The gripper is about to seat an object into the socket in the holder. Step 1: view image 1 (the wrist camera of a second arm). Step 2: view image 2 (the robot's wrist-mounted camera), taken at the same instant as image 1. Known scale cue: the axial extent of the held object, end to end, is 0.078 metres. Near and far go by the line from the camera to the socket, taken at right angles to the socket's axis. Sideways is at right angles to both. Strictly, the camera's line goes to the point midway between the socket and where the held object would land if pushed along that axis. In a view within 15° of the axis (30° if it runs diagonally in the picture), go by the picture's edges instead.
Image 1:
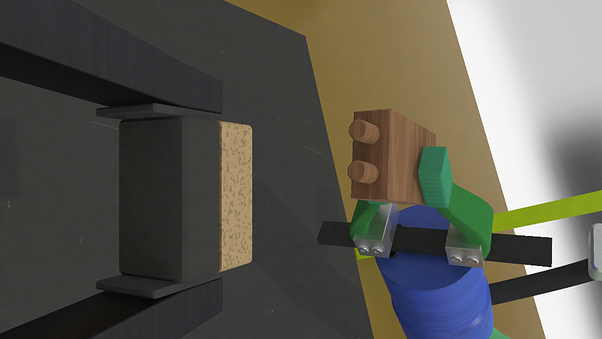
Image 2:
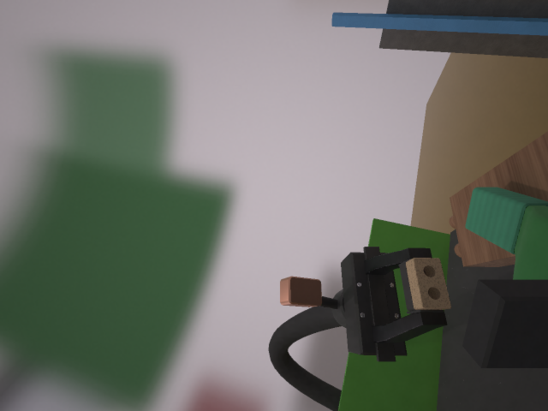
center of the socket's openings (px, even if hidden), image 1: (221,193)
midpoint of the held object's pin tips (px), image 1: (356,149)
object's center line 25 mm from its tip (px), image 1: (381,157)
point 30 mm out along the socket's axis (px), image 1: (275,189)
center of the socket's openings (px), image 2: (431,282)
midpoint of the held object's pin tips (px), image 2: (458,236)
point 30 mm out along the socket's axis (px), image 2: (455,274)
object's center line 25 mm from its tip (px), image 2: (487,224)
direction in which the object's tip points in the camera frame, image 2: [0.08, 0.33, 0.94]
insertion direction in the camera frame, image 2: [0.00, 0.42, 0.91]
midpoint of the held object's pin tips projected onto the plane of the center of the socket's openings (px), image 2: (407,263)
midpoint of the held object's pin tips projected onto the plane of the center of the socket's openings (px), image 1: (268,140)
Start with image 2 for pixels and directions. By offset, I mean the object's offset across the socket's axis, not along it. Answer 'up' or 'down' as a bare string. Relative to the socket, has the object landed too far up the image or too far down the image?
up
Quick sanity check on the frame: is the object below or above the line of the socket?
Above
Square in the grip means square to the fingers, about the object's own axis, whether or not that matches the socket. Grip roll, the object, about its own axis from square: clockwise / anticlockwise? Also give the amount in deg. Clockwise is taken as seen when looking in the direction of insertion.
1.2° clockwise
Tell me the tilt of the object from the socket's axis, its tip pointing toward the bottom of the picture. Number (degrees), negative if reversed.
-3.8
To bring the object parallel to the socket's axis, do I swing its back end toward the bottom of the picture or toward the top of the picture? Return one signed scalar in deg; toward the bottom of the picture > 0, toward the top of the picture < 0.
-3.8
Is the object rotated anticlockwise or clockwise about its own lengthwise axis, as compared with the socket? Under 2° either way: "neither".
neither
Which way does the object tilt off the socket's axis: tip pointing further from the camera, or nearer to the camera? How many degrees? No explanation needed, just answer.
6.1° further
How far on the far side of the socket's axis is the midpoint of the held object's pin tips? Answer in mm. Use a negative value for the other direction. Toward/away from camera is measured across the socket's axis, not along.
-9.3
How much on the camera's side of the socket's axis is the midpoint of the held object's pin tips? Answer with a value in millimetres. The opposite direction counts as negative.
+9.3
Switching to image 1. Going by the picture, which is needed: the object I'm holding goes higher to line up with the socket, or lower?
lower
